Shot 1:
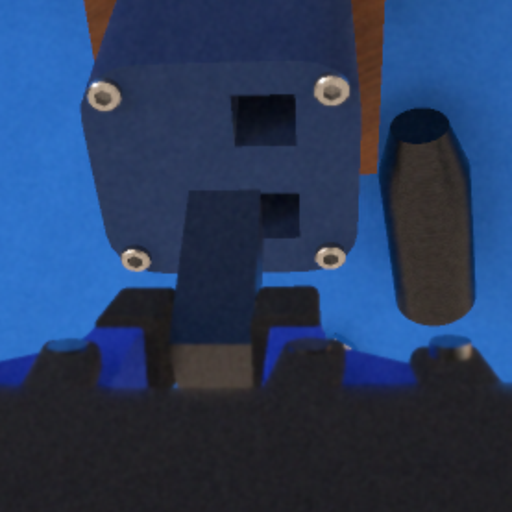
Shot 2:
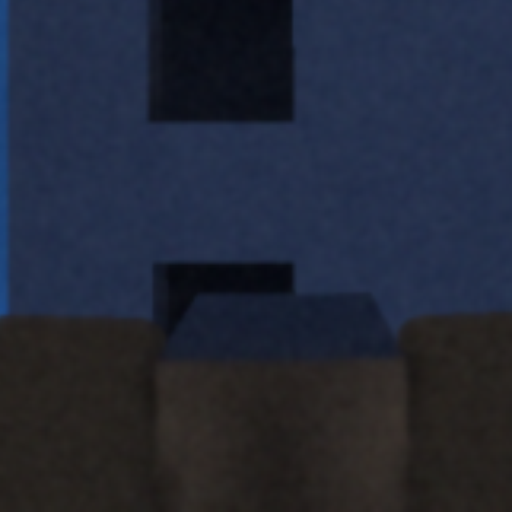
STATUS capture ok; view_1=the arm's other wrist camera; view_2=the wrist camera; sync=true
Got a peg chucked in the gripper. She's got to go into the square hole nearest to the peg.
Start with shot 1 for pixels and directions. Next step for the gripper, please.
Move the peg 5.1 mm right and 0.7 mm toward the camera. Then slide it straight in.
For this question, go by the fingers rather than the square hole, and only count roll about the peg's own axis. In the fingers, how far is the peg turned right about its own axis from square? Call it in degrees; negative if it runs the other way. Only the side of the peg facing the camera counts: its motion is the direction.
0
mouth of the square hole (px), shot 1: [264, 120]
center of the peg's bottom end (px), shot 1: [227, 216]
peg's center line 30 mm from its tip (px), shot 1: [214, 364]
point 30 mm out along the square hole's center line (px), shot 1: [258, 234]
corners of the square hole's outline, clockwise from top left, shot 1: [230, 95], [295, 94], [296, 145], [234, 146]
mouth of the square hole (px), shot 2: [224, 331]
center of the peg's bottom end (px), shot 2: [286, 377]
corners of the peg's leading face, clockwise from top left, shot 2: [197, 294], [371, 292], [375, 457], [202, 459]
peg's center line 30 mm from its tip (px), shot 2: [284, 473]
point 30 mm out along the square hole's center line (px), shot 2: [203, 389]
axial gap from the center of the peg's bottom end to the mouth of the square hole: 25.7 mm
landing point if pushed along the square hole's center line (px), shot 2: [287, 330]
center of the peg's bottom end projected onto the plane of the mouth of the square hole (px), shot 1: [236, 121]
